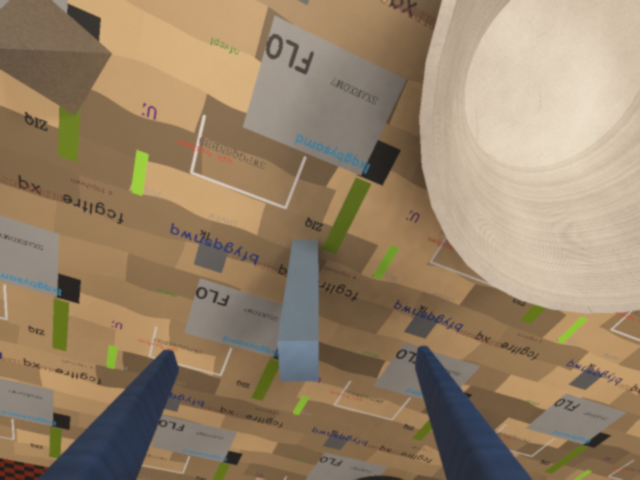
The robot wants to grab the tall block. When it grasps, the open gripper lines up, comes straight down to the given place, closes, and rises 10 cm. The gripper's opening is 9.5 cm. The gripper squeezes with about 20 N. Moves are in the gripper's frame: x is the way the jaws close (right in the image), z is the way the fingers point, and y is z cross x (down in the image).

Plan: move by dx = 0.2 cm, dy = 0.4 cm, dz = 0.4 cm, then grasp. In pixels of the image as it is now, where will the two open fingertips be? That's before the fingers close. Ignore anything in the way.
(187, 359) and (417, 355)

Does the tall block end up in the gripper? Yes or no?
Yes
